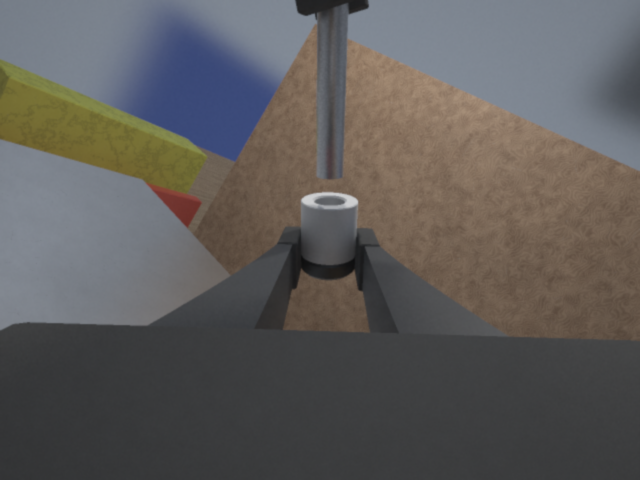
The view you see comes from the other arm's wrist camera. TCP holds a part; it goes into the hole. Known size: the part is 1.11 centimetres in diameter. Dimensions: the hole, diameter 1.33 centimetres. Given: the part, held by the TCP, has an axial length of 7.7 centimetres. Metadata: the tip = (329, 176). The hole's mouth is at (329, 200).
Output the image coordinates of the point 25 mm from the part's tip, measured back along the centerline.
(330, 112)
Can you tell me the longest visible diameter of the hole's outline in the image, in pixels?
31
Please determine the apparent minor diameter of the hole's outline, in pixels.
9
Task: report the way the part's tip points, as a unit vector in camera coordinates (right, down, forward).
[-0.01, 0.92, 0.39]
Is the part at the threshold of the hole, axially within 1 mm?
no
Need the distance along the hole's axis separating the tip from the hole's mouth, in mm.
10.5
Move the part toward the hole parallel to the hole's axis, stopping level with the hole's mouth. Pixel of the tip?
(329, 200)
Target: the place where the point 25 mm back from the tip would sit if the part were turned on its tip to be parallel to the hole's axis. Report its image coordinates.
(331, 112)
